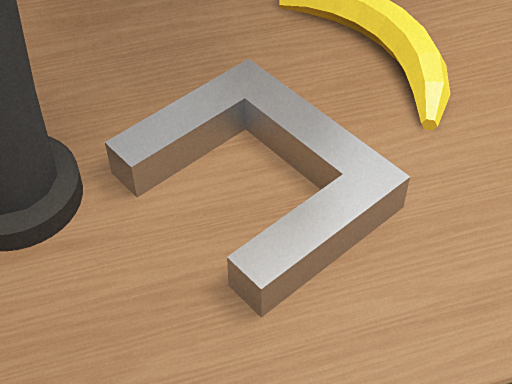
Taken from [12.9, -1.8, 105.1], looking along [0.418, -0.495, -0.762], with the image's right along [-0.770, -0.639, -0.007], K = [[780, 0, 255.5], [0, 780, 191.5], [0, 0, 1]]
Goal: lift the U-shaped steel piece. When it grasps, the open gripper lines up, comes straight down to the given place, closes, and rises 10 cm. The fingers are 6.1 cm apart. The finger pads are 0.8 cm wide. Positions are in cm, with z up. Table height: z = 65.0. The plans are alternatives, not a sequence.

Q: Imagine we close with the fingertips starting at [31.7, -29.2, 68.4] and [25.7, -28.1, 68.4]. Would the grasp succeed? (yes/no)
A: no

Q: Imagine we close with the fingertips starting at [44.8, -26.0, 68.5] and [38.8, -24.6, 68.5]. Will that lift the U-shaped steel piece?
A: No.
